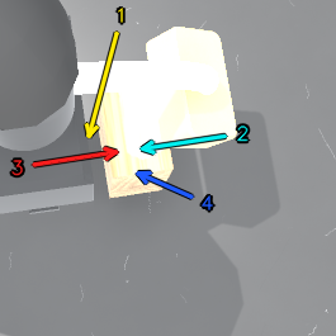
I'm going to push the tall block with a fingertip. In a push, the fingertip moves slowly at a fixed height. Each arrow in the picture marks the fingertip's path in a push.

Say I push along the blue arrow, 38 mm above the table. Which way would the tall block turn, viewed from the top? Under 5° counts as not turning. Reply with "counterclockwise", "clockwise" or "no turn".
clockwise
